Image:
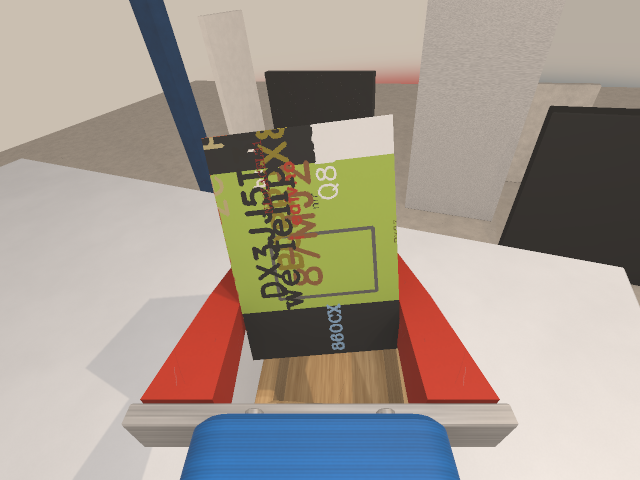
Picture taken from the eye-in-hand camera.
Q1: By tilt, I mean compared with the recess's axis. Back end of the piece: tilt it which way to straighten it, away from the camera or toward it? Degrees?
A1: Toward the camera, 19°

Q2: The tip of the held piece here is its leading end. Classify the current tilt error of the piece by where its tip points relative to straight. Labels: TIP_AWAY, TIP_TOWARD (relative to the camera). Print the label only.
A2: TIP_TOWARD

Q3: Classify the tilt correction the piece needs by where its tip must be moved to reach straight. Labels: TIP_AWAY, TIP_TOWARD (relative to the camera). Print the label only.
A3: TIP_AWAY

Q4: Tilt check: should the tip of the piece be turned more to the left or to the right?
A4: left

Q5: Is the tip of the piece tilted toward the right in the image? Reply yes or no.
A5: yes

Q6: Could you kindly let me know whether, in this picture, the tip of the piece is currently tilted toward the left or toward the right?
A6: The tip is tilted toward the right.

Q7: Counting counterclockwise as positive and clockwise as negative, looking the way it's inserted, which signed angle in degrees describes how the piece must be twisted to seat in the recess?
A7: -3°

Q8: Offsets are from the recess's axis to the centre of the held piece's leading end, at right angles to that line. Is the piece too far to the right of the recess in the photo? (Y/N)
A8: N

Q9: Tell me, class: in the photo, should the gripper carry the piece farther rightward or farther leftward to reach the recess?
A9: It should carry it farther rightward.

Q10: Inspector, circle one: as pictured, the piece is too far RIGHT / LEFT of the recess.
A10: Left
